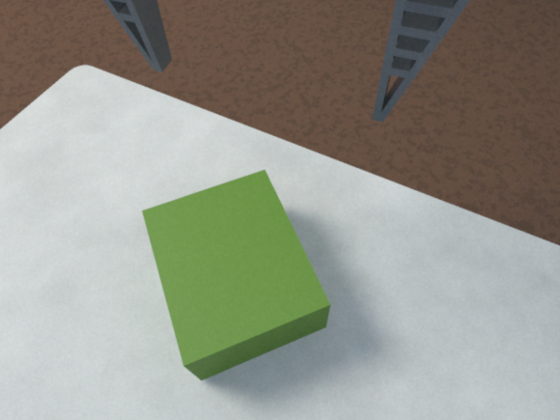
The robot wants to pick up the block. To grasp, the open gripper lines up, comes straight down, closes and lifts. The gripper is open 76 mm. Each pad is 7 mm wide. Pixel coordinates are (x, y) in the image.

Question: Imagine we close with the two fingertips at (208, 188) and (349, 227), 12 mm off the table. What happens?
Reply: It slips out as the fingers close.
